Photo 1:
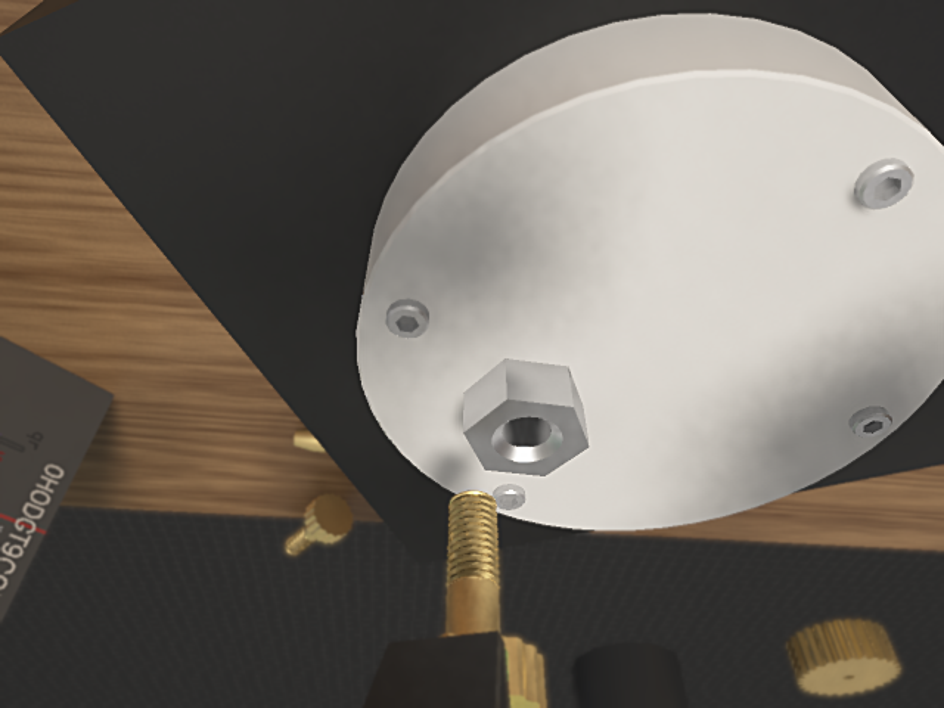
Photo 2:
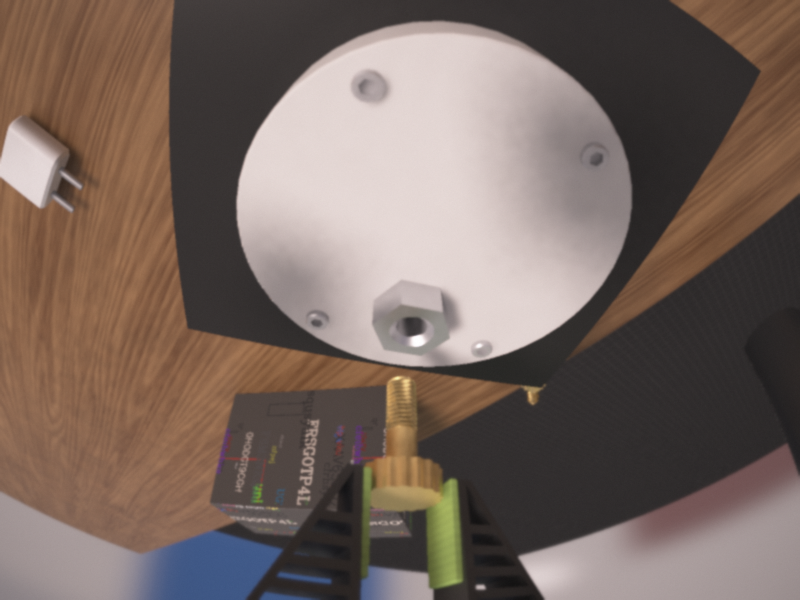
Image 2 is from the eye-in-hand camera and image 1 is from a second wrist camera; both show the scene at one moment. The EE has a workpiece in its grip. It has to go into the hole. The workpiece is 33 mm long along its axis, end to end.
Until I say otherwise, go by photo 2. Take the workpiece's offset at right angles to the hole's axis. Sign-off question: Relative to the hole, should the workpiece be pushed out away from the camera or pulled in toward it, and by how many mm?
In toward the camera, 9.3 mm

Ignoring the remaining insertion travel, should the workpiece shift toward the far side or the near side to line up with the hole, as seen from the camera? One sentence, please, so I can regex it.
It should shift toward the near side.

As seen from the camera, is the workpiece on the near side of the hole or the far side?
far

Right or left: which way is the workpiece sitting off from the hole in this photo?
left

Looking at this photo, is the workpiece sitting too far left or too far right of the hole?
It's sitting too far left.
